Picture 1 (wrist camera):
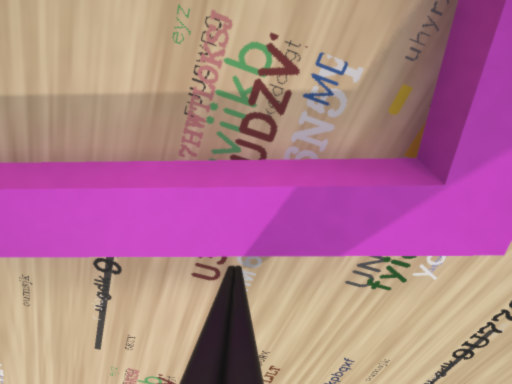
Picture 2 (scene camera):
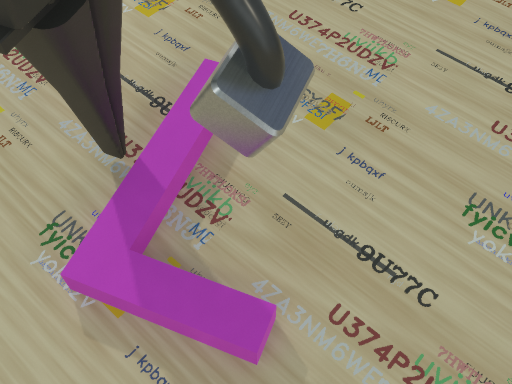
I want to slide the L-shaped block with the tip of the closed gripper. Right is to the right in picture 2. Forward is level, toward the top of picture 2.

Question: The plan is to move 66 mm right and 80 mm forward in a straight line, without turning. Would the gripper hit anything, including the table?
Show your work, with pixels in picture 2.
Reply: Path of the gripper's tip: (115, 154) to (235, 56)
Height above the table: 4 mm to 4 mm
After 43 mm, a finger hits the L-shaped block at (179, 96).
Answer: Yes.
